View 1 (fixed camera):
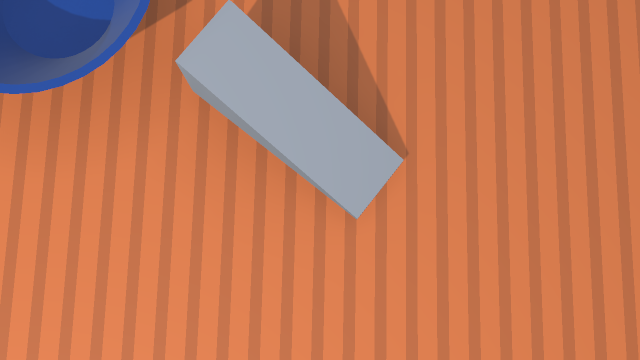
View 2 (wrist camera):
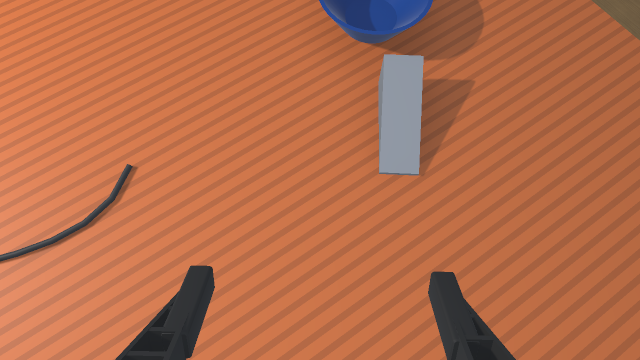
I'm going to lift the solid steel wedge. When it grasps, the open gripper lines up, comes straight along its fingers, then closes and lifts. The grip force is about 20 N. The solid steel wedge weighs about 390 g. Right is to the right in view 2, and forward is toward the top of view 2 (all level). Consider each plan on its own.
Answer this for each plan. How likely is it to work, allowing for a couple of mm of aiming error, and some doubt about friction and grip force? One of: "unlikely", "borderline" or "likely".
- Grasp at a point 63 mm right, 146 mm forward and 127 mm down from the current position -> unlikely
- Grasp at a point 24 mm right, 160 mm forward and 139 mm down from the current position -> unlikely
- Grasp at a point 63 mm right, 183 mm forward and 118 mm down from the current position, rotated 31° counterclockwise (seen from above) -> unlikely
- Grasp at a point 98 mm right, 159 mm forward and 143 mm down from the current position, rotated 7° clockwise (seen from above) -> unlikely
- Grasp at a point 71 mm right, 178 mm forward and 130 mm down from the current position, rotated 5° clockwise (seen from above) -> likely
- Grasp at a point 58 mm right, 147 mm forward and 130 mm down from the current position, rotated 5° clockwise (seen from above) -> borderline
